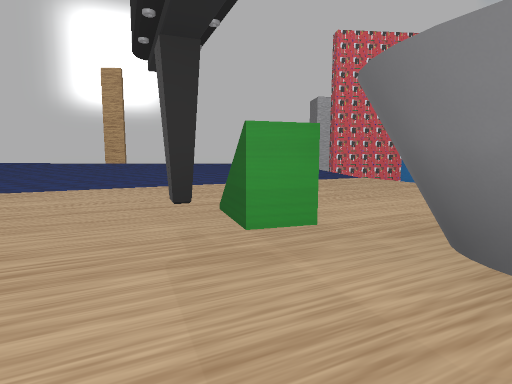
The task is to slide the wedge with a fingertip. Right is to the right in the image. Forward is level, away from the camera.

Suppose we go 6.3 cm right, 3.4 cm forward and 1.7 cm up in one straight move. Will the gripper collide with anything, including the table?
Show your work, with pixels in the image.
Path of the gripper's tip: (180, 202) to (302, 164)
Height above the table: 1.2 cm to 2.9 cm
After 2.4 cm, a finger hits the wedge at (239, 143).
Answer: Yes
